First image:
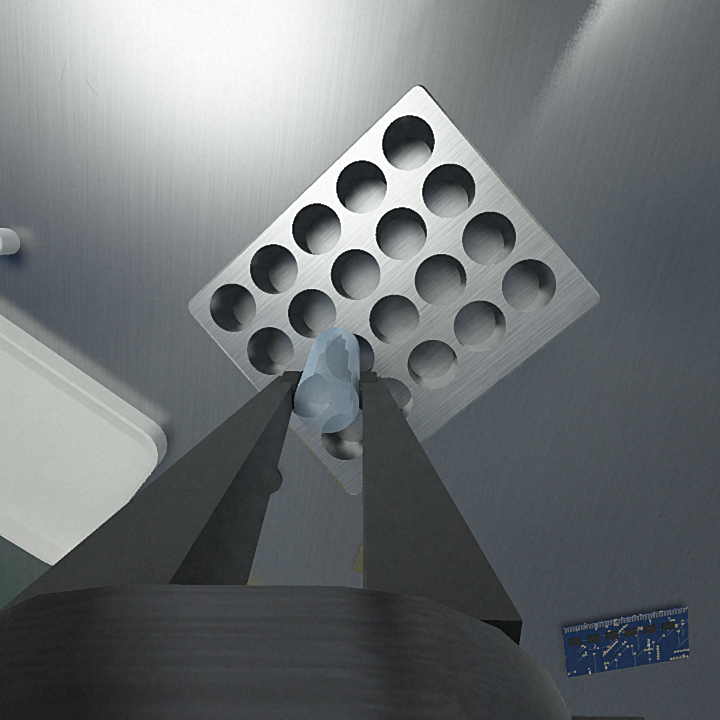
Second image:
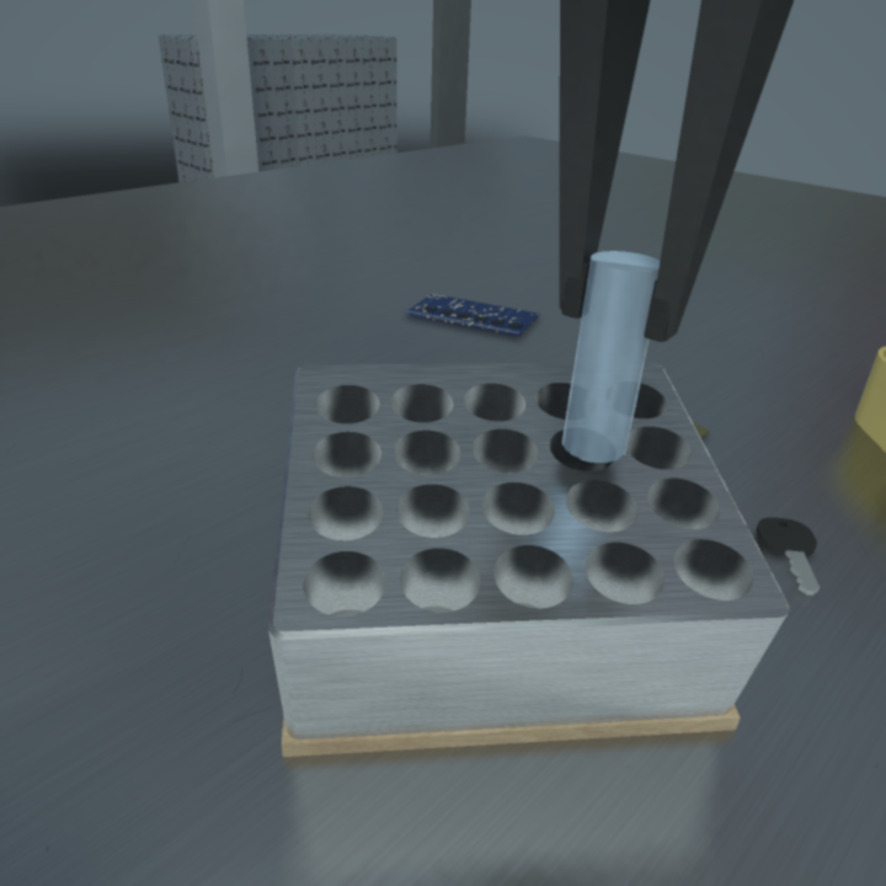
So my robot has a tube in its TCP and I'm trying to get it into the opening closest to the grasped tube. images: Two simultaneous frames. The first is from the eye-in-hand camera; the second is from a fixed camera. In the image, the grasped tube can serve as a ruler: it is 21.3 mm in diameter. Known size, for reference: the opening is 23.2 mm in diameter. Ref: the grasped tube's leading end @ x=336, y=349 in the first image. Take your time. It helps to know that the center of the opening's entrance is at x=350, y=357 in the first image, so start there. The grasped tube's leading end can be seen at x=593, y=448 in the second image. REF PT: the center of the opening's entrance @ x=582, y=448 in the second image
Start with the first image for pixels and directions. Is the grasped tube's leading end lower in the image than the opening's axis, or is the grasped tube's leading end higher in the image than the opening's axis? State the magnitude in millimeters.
higher, 4.8 mm
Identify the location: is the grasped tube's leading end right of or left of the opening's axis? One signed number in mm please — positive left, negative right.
+5.4
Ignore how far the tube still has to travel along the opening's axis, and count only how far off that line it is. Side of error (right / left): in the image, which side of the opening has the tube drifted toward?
Left
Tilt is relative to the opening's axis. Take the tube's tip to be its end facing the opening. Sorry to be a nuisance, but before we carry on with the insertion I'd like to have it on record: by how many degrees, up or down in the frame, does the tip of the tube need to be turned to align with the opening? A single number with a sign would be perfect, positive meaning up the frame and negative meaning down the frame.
-10°
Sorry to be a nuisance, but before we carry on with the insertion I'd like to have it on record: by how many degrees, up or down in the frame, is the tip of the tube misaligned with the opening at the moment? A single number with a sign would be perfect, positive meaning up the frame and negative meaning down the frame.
+10°
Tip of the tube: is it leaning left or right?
Left.
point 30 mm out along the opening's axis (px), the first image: x=339, y=367
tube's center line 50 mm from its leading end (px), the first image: x=329, y=388
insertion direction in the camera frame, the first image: [0.12, -0.13, 0.98]
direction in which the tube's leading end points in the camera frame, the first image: [0.00, -0.30, 0.95]
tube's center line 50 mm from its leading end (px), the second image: x=619, y=305
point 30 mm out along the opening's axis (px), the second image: x=598, y=379
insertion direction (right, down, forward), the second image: [-0.05, 0.75, 0.66]
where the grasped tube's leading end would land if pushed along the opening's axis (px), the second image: x=590, y=462
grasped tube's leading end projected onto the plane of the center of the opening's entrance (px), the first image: x=338, y=347
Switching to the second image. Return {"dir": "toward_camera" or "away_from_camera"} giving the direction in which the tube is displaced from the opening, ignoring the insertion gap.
{"dir": "toward_camera"}
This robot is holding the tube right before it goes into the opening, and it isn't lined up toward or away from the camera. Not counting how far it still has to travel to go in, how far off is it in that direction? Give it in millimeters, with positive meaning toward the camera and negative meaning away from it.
+6.3 mm
